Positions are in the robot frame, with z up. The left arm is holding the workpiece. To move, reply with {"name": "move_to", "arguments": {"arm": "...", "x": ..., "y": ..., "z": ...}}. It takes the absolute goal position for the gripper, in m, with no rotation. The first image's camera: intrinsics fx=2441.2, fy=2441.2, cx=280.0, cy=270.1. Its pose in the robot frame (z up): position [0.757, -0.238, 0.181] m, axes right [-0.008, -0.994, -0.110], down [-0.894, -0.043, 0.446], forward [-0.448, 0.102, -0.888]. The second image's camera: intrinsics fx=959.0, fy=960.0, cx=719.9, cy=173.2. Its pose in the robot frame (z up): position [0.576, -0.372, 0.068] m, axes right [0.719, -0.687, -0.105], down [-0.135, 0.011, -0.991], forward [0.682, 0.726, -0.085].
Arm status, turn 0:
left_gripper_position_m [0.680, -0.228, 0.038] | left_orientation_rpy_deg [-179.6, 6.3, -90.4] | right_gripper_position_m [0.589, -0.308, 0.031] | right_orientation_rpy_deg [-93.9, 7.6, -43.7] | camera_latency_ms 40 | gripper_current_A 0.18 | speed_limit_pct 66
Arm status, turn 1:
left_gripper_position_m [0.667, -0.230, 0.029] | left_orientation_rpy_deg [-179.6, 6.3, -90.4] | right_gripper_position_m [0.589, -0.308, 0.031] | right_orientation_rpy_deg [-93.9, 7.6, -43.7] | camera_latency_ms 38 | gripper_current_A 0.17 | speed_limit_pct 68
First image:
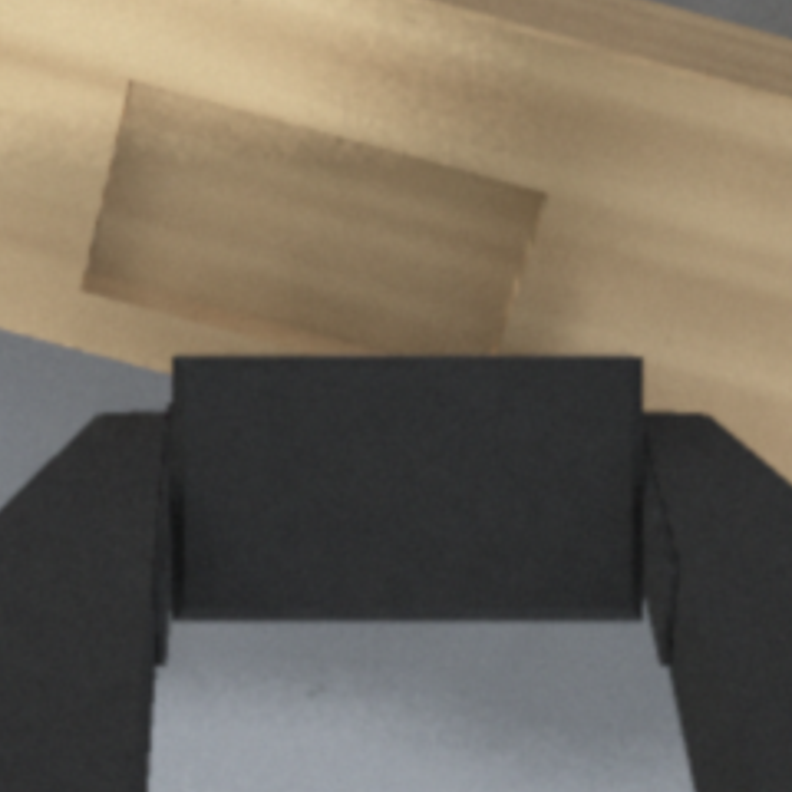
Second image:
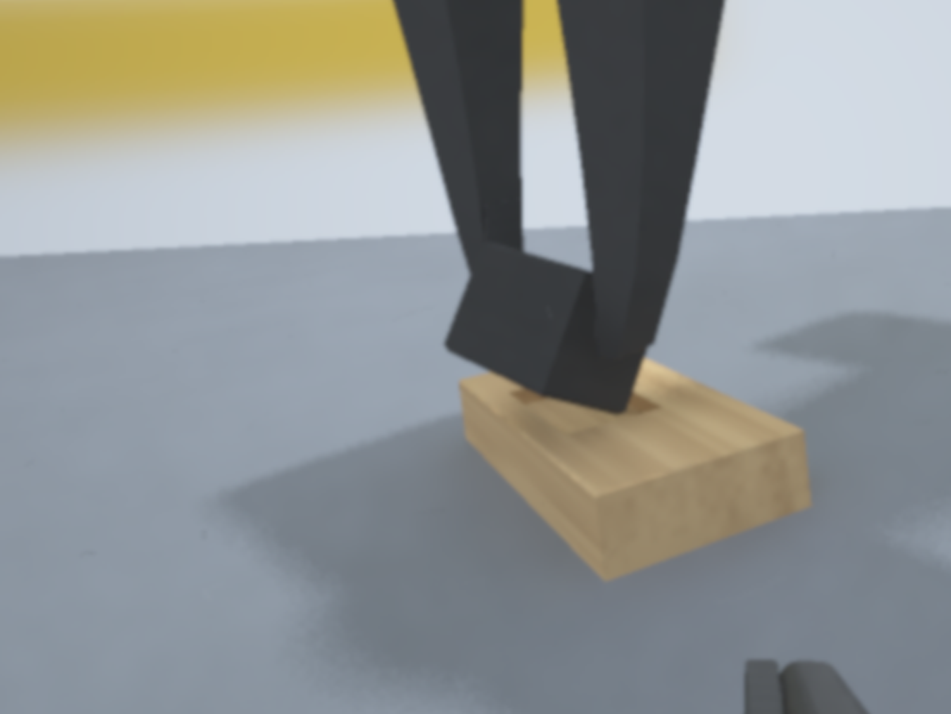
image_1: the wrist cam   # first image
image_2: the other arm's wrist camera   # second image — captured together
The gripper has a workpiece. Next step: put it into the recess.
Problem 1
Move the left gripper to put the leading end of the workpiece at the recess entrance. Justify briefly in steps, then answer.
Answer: Now at [0.667, -0.230, 0.029]
Move by [0.015, 0.007, -0.009]
x: 0.667 + 0.015 = 0.682
y: -0.230 + 0.007 = -0.223
z: 0.029 - 0.009 = 0.020
Answer: {"name": "move_to", "arguments": {"arm": "left", "x": 0.682, "y": -0.223, "z": 0.020}}
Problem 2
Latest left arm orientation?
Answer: [-179.6, 6.3, -90.4]
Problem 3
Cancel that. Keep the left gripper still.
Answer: {"name": "move_to", "arguments": {"arm": "left", "x": 0.667, "y": -0.230, "z": 0.029}}
